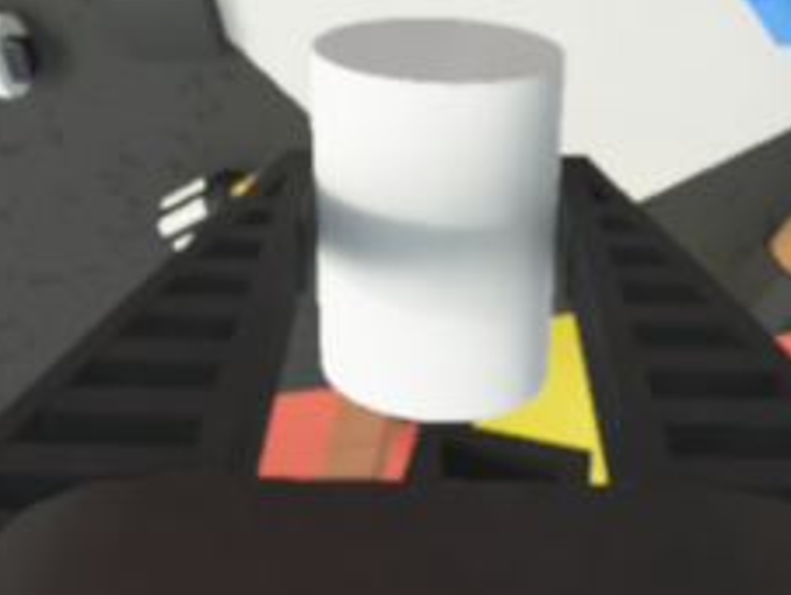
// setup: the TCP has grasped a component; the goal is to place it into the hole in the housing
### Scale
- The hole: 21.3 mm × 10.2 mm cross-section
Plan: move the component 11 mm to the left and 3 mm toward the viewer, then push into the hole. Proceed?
Not yet. That move goes the wrong way. Turn the component 7 deg clockwise, as seen from its back end. Shift the component 11 mm to the right and 3 mm toward the viewer. Then push it straight in.
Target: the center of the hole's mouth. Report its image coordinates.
[496, 475]
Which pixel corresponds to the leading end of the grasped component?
[434, 406]
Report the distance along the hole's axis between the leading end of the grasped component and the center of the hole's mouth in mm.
12 mm
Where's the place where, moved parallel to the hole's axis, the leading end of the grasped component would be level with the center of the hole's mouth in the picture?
[433, 459]
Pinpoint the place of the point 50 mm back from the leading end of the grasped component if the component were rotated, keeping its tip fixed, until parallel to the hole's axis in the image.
[436, 141]
